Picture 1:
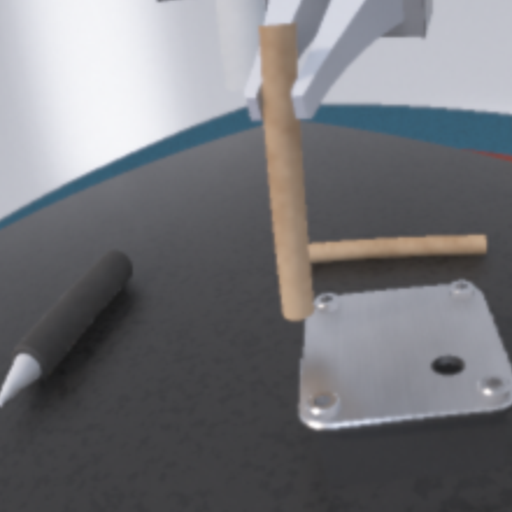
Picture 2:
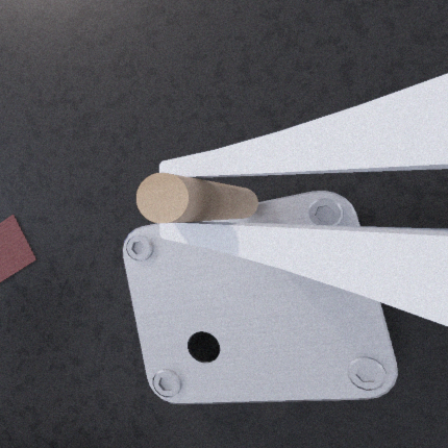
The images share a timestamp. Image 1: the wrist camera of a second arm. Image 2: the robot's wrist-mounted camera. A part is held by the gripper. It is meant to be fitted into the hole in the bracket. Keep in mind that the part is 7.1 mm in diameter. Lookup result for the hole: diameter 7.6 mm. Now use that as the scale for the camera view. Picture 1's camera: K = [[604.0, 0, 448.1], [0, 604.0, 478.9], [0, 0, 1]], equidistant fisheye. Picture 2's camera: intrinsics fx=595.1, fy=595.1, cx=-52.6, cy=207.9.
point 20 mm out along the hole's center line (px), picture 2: (179, 359)
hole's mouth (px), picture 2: (203, 347)
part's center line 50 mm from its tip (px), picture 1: (280, 92)
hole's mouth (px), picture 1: (448, 365)
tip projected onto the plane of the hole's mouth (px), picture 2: (247, 205)

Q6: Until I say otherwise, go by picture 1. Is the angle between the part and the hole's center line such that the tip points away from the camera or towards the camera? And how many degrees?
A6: towards, 1°

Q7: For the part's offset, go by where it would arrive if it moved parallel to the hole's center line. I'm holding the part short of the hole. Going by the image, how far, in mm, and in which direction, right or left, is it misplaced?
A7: 31.4 mm, left

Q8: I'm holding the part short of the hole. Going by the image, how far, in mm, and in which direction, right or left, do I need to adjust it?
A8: 31.4 mm, right
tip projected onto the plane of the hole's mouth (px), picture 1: (303, 339)
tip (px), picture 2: (240, 203)
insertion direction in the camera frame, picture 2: [0.60, 0.06, 0.80]
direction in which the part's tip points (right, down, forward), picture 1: [-0.04, 0.72, 0.70]
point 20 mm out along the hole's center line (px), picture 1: (446, 282)

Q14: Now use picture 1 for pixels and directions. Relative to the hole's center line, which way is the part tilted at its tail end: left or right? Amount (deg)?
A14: right, 3°

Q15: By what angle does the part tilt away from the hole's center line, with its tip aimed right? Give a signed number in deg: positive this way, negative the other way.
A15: -3
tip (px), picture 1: (298, 312)
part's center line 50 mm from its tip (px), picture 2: (186, 199)

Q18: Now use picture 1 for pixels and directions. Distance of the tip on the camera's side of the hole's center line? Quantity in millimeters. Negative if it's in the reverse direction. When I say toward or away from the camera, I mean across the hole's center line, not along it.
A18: -17.3

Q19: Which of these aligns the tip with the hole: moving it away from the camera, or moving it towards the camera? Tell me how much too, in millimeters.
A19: towards, 17.3 mm

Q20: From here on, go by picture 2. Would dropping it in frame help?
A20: Yes

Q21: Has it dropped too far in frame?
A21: No
